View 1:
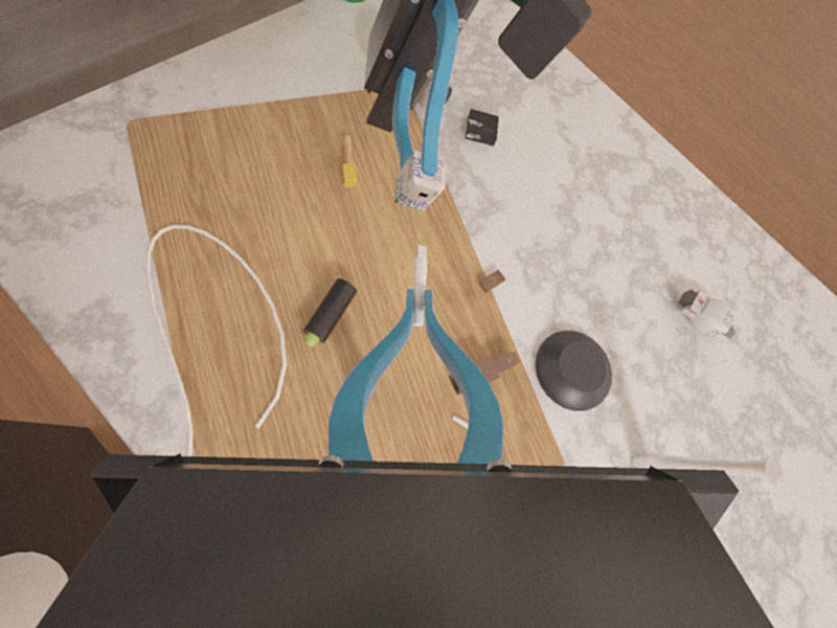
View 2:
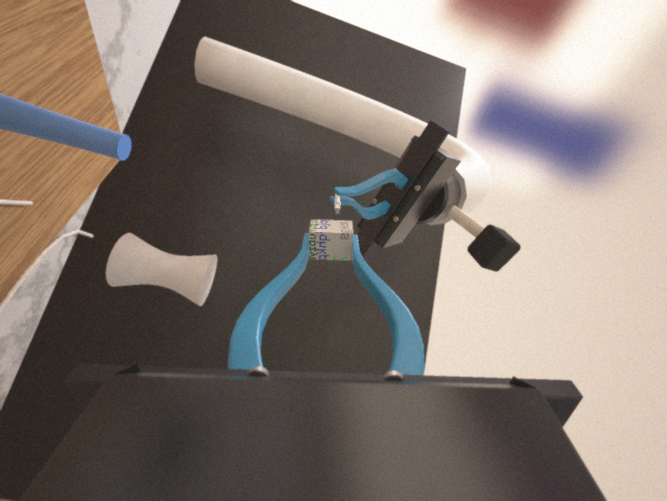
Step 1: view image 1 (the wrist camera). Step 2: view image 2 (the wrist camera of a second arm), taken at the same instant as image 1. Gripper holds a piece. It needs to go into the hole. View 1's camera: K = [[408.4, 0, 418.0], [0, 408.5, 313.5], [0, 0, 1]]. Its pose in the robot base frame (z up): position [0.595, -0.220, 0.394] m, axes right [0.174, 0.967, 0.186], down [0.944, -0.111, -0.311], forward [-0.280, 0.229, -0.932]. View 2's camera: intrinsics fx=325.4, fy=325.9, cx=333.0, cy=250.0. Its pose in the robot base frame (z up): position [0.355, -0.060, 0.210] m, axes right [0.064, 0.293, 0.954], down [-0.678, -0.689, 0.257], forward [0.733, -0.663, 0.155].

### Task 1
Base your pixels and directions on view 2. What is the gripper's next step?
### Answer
It's lined up and straight, so push it straight in.
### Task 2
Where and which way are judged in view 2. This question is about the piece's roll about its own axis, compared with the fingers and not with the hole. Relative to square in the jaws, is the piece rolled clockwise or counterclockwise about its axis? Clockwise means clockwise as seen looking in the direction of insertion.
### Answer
Clockwise
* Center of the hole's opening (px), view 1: (423, 194)
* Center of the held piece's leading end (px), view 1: (421, 247)
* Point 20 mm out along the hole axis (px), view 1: (421, 233)
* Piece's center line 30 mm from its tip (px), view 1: (418, 311)
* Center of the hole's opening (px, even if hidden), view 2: (337, 231)
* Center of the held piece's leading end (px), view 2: (337, 210)
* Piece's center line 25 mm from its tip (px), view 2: (337, 196)
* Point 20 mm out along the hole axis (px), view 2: (337, 215)
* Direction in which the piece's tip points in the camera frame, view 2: [-0.01, 0.51, -0.86]
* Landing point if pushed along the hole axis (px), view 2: (337, 231)
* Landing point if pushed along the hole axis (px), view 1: (423, 194)
